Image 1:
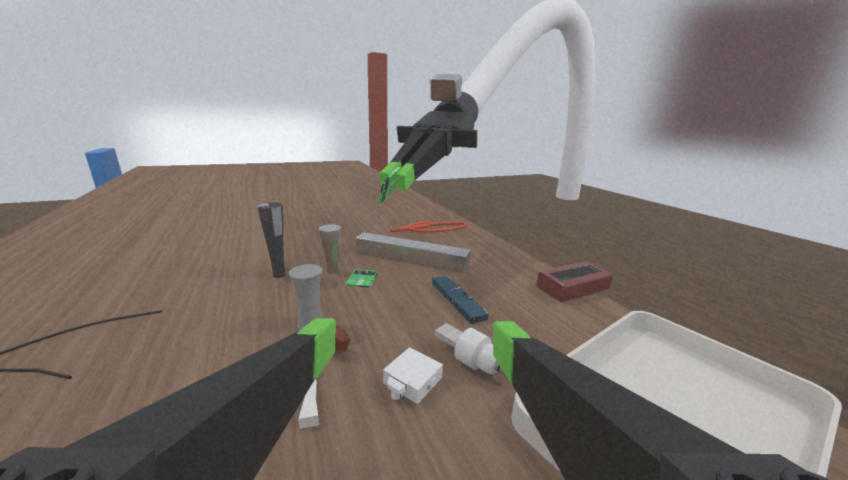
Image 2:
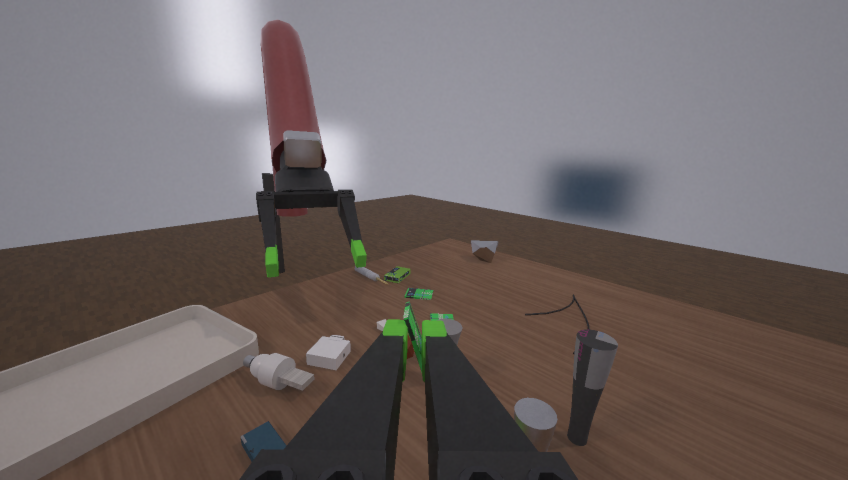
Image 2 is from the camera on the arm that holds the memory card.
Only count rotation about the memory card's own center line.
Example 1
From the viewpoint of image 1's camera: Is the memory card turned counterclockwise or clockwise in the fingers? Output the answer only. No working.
clockwise

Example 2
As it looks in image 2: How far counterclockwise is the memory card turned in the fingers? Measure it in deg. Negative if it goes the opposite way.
20

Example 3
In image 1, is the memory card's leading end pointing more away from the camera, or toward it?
toward
